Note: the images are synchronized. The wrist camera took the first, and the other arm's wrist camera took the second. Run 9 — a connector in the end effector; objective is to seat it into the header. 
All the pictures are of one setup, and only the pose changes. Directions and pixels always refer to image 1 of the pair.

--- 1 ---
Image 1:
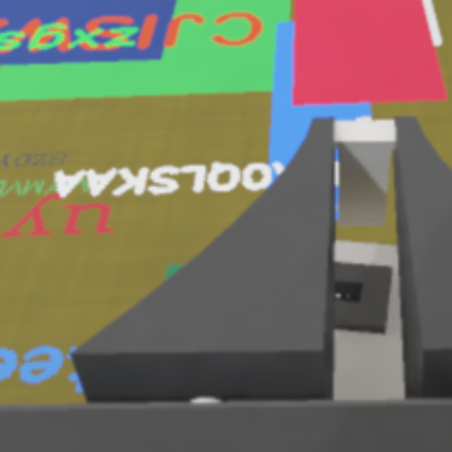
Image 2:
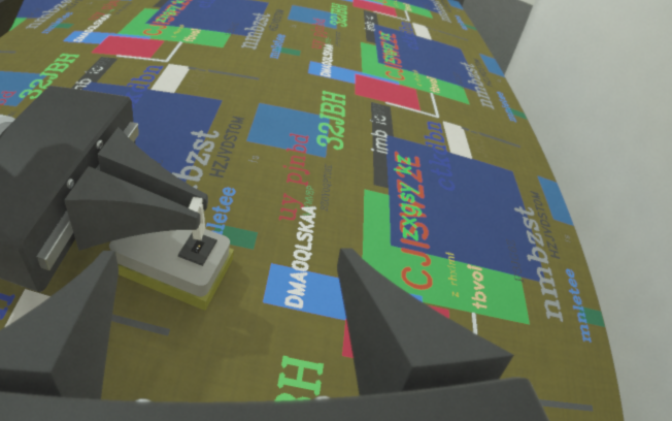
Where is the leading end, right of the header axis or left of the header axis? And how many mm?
4.8 mm right
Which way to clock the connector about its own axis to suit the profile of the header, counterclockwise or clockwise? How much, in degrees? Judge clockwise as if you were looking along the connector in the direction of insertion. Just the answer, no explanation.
9.2 degrees clockwise
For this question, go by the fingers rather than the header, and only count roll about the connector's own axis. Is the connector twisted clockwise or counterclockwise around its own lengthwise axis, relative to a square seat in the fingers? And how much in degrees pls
1.6 degrees counterclockwise
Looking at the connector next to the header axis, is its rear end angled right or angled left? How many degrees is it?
1.8 degrees right
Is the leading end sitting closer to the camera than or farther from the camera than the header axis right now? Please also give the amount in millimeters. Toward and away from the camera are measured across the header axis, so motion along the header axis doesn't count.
2.3 mm farther

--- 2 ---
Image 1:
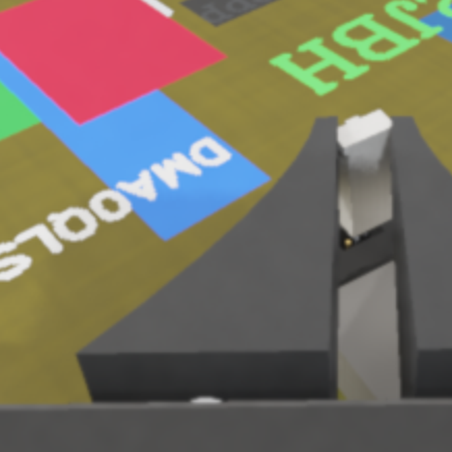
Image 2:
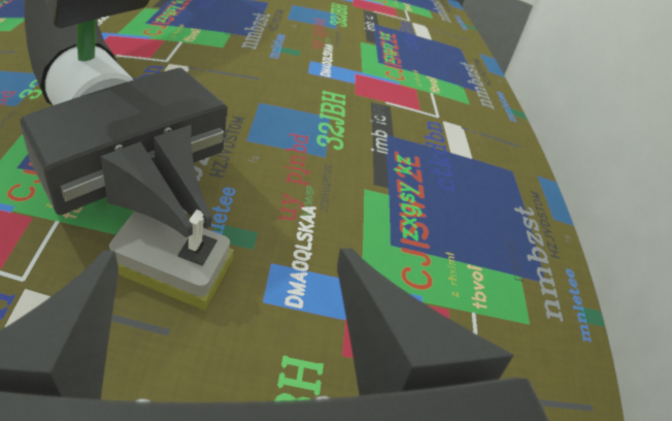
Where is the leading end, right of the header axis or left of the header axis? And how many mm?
1.8 mm right
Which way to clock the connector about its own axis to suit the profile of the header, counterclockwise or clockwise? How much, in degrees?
1.1 degrees counterclockwise
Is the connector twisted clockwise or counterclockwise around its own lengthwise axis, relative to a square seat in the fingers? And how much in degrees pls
31.9 degrees counterclockwise
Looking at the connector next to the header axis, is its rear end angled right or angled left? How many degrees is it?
2.4 degrees left
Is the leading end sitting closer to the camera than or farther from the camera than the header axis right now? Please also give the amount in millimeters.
0.1 mm farther

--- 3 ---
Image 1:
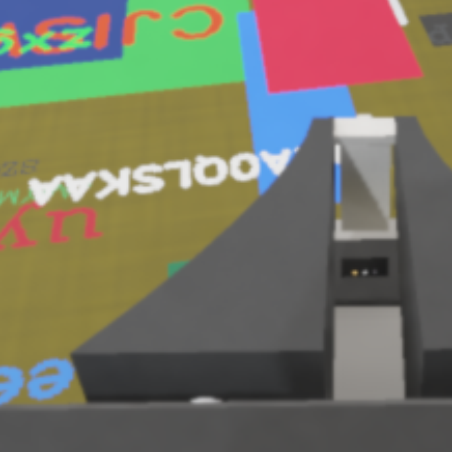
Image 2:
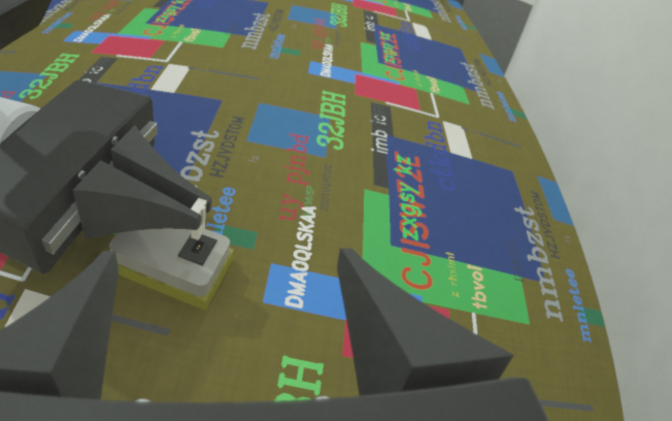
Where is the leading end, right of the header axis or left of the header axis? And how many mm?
0.0 mm
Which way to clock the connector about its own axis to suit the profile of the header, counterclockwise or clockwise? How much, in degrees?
0.0 degrees
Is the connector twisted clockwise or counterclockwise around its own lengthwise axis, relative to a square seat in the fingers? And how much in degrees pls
0.0 degrees
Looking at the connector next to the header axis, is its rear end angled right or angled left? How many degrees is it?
0.0 degrees
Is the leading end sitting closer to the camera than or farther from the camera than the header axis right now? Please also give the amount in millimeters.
0.0 mm

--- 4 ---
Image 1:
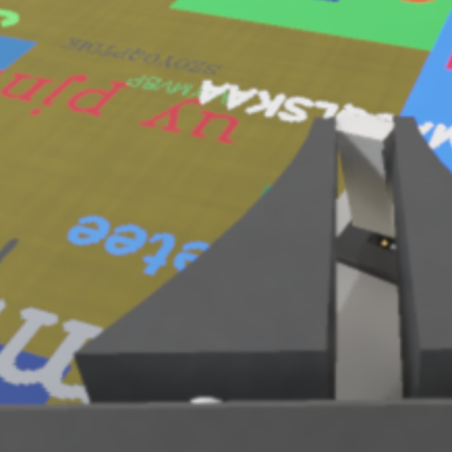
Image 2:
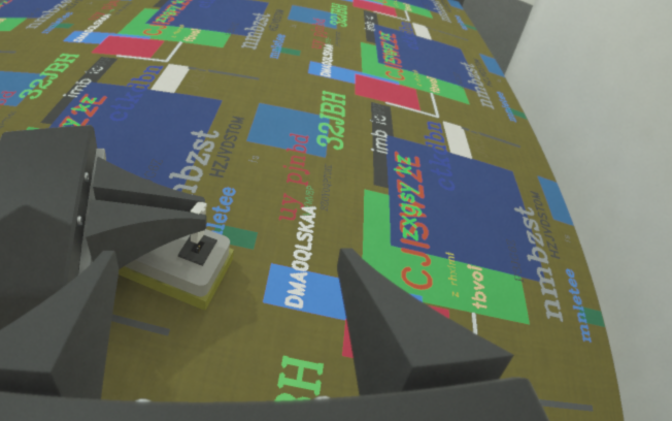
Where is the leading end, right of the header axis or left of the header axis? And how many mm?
2.9 mm left
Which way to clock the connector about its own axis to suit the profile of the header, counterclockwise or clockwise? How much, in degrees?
1.3 degrees counterclockwise
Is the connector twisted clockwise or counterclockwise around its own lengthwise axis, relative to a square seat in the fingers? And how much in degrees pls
30.3 degrees clockwise
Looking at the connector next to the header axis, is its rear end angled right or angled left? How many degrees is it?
7.4 degrees left
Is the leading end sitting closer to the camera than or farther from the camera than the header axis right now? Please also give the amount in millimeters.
0.3 mm closer

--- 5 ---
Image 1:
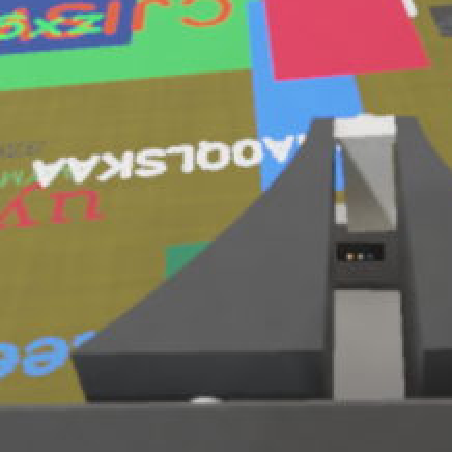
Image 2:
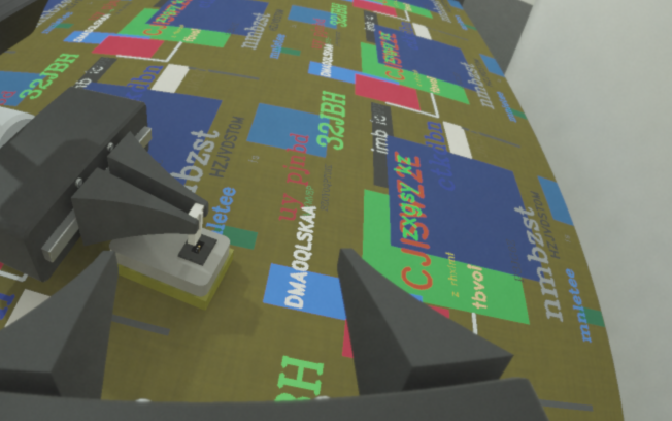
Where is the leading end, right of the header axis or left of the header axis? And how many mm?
2.3 mm right
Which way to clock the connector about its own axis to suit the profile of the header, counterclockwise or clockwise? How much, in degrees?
1.7 degrees clockwise
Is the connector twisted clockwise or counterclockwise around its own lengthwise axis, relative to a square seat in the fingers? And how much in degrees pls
0.0 degrees
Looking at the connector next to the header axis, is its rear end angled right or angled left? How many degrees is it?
3.4 degrees left
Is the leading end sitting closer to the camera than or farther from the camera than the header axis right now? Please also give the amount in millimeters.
1.2 mm closer

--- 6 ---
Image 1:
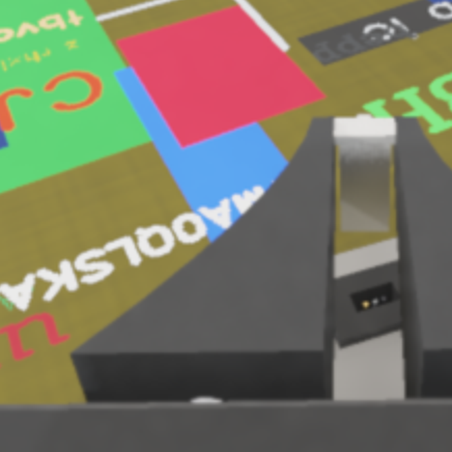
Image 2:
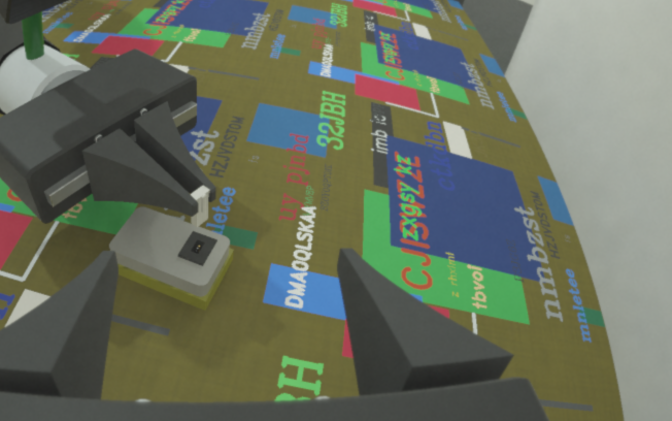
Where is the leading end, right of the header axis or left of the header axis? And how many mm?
1.4 mm left
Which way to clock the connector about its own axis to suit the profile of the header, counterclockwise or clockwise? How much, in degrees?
18.8 degrees counterclockwise
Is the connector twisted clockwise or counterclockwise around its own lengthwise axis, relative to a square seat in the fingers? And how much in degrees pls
0.0 degrees
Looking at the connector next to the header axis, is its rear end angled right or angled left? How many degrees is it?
1.8 degrees right
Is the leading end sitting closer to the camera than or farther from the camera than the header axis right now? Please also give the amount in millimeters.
0.2 mm closer
